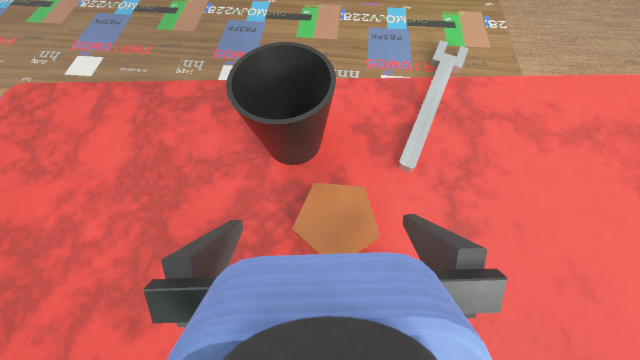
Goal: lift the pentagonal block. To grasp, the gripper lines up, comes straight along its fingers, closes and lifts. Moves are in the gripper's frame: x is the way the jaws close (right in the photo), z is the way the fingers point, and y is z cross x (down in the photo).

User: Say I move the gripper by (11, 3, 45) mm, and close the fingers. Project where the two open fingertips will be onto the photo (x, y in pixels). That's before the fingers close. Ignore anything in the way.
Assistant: (275, 200) and (397, 196)

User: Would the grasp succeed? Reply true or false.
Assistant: false
